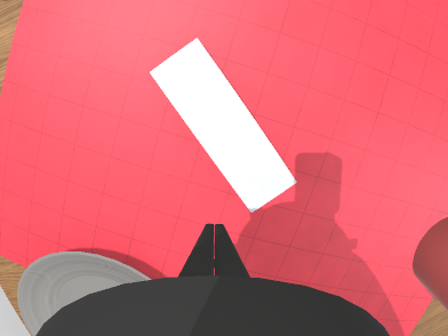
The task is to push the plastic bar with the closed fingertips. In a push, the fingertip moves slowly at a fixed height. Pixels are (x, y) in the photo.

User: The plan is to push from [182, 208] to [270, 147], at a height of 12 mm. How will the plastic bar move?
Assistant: It slides, and turns counterclockwise by about 35° (seen from above).
